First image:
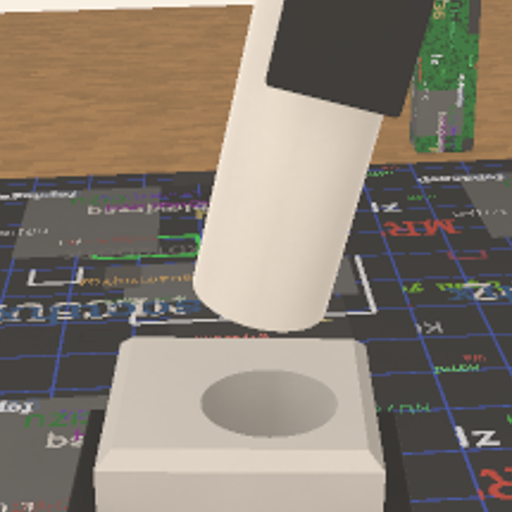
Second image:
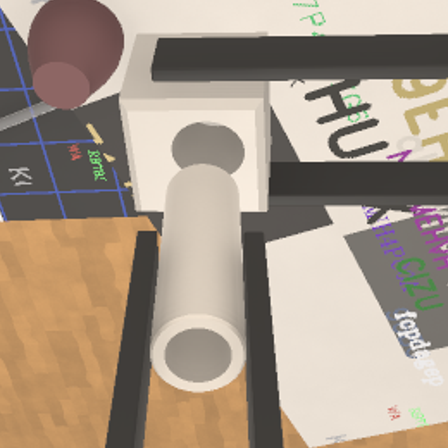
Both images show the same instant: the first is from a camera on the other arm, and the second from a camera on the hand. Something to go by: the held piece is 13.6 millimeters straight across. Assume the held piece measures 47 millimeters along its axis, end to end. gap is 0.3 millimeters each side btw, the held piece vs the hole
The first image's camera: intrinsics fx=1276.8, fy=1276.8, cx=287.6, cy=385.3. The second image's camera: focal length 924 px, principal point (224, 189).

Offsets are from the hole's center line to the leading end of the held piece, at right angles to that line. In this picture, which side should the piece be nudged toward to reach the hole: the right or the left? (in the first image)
It should be nudged toward the right.
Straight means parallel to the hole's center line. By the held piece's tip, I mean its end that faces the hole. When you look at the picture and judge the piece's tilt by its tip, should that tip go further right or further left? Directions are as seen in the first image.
The tip should go further right.
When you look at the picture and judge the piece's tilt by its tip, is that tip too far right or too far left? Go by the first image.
The tip is too far left.
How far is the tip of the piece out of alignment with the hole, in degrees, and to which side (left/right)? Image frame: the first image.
12.2 degrees, left
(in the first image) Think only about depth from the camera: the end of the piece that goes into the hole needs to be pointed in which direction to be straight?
Toward the camera
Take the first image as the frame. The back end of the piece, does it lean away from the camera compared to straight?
No
